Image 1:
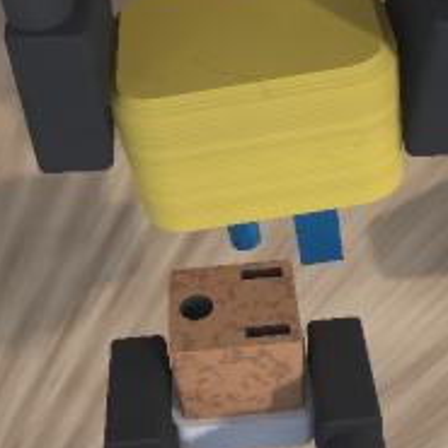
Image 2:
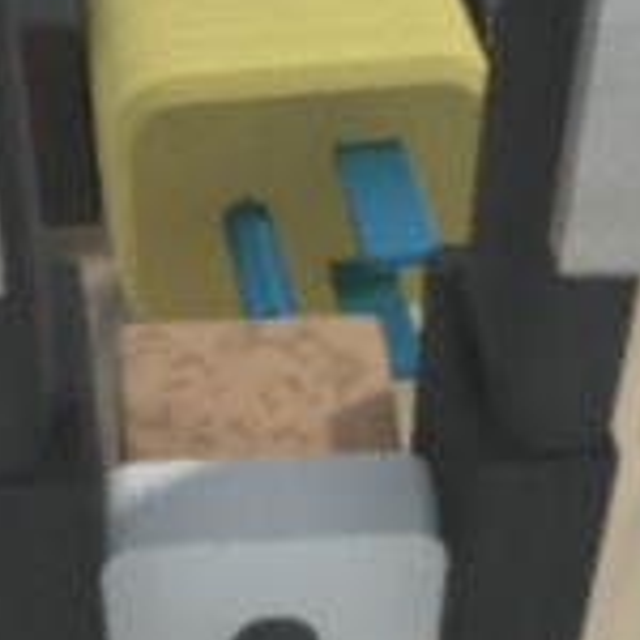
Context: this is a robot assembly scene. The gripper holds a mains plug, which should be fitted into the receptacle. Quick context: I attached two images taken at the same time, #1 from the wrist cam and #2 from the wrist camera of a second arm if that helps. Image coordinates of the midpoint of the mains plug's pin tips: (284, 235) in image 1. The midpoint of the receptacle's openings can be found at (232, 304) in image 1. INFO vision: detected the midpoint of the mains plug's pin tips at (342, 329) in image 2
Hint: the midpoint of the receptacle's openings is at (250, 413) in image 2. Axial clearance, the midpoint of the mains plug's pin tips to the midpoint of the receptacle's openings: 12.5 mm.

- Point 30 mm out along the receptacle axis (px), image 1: (216, 158)
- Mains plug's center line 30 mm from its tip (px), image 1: (255, 81)
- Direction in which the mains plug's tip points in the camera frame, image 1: [0.14, 0.70, 0.70]
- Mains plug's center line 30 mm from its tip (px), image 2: (282, 122)
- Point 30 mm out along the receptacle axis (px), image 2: (227, 198)
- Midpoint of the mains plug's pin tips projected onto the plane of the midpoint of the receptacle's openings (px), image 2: (357, 424)
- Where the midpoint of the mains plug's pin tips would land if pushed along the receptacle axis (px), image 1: (287, 291)
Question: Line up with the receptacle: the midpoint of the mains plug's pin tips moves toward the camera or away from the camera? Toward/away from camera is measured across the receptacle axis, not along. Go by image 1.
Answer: Toward
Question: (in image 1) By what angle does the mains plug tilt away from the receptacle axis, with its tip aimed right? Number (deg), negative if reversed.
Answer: 5.2
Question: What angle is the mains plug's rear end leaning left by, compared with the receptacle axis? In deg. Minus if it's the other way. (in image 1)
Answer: 5.2
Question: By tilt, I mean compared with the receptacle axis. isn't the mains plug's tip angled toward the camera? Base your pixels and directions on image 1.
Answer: no
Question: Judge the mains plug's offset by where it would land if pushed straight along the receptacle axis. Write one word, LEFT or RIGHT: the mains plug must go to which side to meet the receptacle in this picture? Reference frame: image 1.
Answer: LEFT
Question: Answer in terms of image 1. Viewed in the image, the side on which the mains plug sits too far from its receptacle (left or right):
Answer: Right
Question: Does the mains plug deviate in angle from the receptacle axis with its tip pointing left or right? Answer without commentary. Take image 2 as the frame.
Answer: Right
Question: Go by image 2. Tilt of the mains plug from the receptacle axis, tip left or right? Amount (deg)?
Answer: Right, 4.8°
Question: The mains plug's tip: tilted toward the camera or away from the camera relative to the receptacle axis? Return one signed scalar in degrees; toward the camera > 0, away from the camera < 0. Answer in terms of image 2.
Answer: -3.9
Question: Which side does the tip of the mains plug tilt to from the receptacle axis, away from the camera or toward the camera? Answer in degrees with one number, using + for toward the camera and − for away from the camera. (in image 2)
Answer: -3.9
